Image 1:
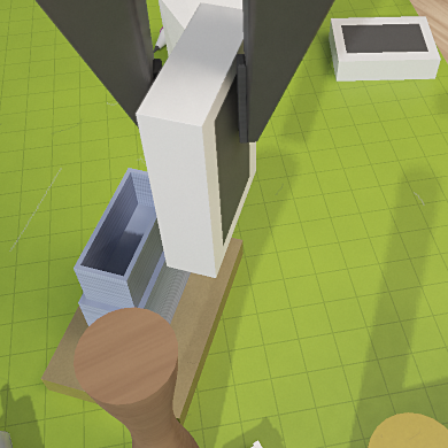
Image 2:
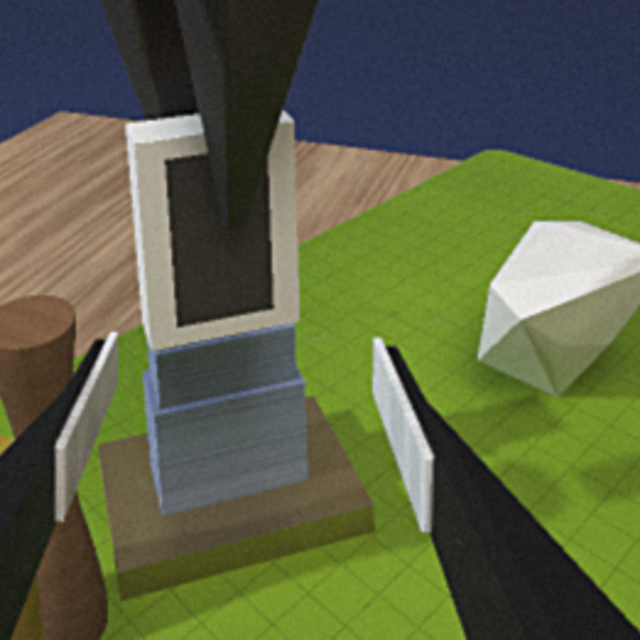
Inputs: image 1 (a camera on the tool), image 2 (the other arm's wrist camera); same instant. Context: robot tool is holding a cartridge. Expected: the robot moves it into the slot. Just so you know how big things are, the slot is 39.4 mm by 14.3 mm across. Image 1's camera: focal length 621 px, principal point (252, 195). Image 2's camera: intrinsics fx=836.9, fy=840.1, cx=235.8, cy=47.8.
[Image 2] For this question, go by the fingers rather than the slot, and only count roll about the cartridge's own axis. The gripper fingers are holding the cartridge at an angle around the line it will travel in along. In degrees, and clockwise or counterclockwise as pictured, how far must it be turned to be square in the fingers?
21 degrees, counterclockwise
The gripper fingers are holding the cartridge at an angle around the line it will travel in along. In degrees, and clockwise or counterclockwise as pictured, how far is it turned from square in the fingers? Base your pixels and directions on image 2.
21 degrees, clockwise
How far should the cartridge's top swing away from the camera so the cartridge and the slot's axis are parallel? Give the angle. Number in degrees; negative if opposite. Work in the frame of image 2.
0
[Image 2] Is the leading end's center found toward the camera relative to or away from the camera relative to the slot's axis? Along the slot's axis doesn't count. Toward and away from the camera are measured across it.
toward
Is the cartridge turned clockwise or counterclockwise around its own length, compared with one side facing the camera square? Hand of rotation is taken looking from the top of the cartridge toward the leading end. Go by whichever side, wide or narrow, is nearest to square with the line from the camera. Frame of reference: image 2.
counterclockwise
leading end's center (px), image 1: (214, 215)
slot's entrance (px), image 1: (127, 220)
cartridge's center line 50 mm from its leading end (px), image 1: (202, 74)
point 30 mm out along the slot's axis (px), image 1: (110, 157)
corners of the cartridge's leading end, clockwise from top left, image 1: (212, 161), (256, 170), (216, 278), (167, 266)
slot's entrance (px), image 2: (219, 324)
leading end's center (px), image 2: (220, 321)
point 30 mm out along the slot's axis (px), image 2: (214, 234)
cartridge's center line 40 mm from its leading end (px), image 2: (212, 177)
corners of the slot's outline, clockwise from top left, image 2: (151, 323), (274, 299), (288, 324), (159, 350)
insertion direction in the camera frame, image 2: [0.05, 0.96, 0.26]
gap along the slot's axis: 23 mm
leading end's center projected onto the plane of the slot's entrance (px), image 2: (224, 397)
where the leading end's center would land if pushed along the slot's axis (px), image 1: (218, 260)
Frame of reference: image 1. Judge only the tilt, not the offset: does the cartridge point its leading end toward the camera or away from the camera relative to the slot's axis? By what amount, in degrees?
0°
